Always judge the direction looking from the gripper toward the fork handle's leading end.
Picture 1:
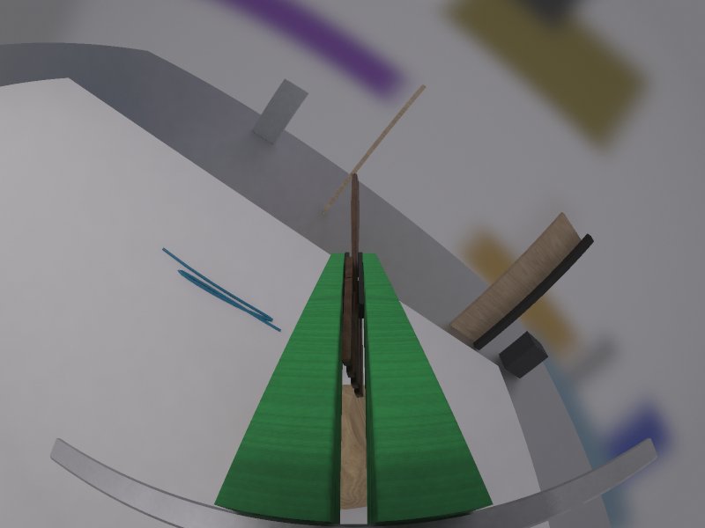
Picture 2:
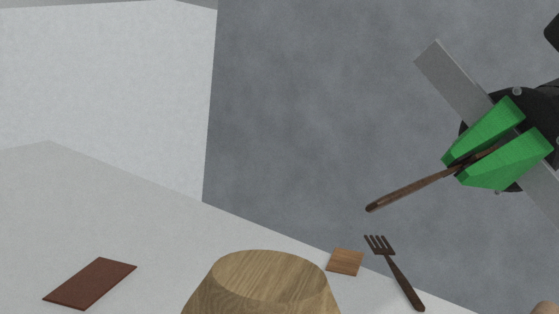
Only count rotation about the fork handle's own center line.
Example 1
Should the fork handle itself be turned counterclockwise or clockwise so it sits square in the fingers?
Clockwise
